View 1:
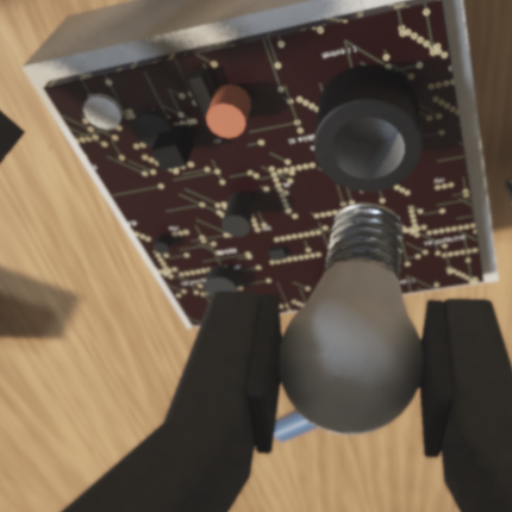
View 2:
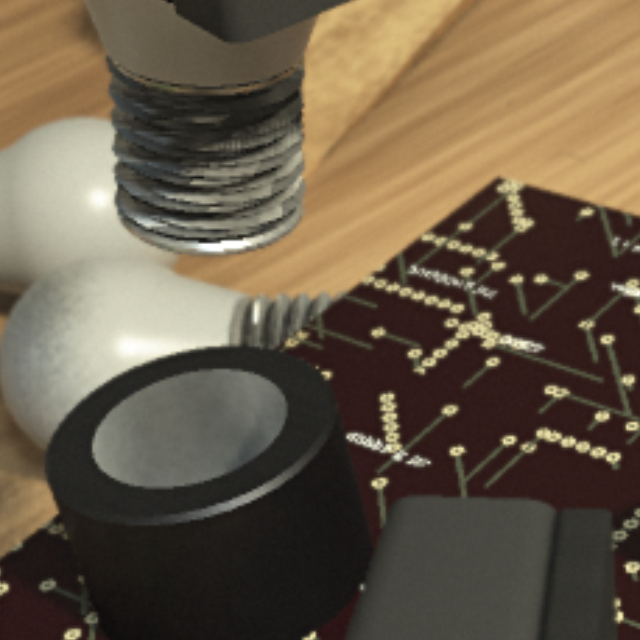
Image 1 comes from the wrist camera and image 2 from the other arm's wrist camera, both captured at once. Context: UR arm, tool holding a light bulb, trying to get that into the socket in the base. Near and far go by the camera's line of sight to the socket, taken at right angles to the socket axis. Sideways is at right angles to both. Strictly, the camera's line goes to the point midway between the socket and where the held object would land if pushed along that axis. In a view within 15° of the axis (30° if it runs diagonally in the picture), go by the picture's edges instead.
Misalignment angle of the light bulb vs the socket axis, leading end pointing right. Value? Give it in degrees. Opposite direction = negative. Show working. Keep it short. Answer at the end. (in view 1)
Leading end at (368, 224)
30 mm back along its center line: (347, 391)
If it were straight, that would be at (367, 371)
The difference has a component of 20.9 px left
At about 7.44 px/mm, that's 20.9 / 7.44 = 2.8 mm
Its tail end leans asin(2.8 / 30) = 5° that way, so its leading end points right
Answer: 5
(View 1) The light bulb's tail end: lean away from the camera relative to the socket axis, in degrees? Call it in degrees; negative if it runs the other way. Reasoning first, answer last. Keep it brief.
Leading end at (368, 224)
30 mm back along its center line: (347, 391)
If it were straight, that would be at (367, 371)
The difference has a component of 24.7 px away from the camera
At about 4.48 px/mm, that's 24.7 / 4.48 = 5.5 mm
Its tail end leans asin(5.5 / 30) = 11° that way, so its leading end points towards the camera
Answer: 11
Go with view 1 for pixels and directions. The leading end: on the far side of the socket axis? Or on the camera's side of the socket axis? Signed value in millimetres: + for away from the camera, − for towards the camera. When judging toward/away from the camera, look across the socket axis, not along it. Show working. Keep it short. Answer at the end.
View 1: leading end at (368, 224), socket at (368, 149)
View 2: leading end at (211, 213), socket at (190, 426)
Let g be the gap along the axis, d the offset away from view 1's camera, and s the offset to the right in view 1
s ≈ 0.2 mm
In view 1 it looks 12.4 mm out along the axis: 0.55 g + 0.84 d = 12.4
In view 2 it looks 12.8 mm out along the axis: 0.82 g + 0.21 d + 0.53 s = 12.8
Solving: g = 14.1 mm, d = 5.6 mm
Answer: 5.6
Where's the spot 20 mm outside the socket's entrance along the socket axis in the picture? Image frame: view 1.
(367, 221)
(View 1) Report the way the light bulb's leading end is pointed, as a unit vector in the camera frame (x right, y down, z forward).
[0.10, -0.79, 0.60]
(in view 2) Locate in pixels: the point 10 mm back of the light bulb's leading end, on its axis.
(207, 72)
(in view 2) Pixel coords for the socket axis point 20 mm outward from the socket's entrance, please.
(110, 170)
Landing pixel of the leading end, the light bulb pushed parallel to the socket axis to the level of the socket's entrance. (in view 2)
(260, 385)
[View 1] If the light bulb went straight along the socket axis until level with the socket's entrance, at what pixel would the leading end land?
(368, 175)
